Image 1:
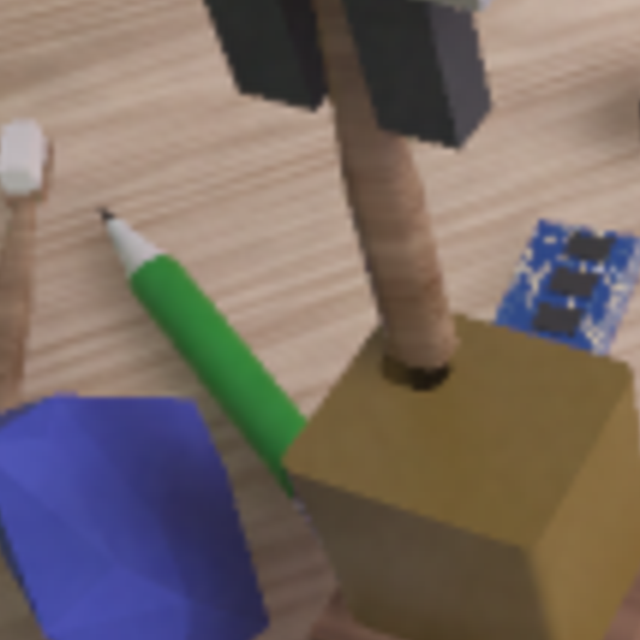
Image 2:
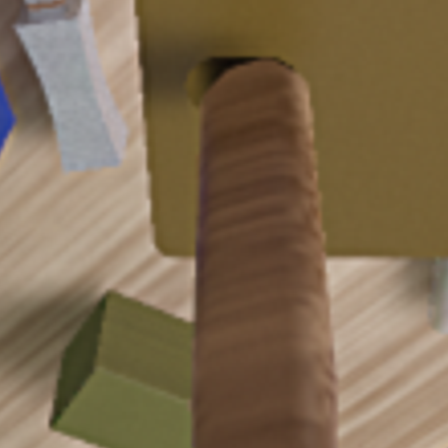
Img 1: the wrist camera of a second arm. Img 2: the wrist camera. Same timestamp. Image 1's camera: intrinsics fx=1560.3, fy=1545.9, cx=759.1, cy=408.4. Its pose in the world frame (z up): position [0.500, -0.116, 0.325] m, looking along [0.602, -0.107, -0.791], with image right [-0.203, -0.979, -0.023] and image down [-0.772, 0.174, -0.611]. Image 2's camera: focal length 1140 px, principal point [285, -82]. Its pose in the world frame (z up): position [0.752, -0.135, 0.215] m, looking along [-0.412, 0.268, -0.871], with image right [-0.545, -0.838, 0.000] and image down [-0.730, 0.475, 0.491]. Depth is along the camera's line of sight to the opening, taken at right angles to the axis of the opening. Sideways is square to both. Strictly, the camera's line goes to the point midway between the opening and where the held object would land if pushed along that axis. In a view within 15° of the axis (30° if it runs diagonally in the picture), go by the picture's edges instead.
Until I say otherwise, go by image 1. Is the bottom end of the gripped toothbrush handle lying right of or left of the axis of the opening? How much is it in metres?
right, 0.002 m
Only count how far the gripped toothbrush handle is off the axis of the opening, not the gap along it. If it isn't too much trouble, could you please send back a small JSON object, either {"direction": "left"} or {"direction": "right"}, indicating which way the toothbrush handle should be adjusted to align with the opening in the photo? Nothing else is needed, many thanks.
{"direction": "left"}
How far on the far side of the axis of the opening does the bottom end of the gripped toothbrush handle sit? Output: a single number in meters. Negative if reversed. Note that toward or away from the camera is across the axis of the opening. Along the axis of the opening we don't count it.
0.001
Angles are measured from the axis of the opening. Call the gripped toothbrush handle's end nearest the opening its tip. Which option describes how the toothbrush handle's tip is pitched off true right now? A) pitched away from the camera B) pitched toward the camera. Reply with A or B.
A
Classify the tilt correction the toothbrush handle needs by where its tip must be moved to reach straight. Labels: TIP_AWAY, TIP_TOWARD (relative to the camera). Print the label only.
TIP_TOWARD
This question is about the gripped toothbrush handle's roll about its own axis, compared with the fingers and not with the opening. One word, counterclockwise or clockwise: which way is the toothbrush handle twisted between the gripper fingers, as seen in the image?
counterclockwise
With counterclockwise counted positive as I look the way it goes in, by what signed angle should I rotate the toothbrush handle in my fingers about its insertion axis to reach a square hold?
-19°
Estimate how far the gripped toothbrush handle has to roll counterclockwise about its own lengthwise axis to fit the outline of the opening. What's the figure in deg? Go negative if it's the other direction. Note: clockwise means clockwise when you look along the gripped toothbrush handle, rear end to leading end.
-19
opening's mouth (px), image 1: [414, 368]
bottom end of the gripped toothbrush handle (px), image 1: [425, 358]
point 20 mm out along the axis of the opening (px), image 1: [391, 294]
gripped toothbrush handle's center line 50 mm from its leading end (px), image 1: [375, 156]
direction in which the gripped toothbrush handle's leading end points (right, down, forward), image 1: [-0.02, 0.60, 0.80]
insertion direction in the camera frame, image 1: [0.02, 0.61, 0.79]
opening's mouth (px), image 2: [243, 87]
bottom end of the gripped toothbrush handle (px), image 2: [253, 79]
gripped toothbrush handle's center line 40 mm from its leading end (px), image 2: [263, 372]
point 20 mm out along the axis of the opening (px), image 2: [236, 210]
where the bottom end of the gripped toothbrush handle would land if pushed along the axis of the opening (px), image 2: [254, 73]
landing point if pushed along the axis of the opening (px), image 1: [426, 362]
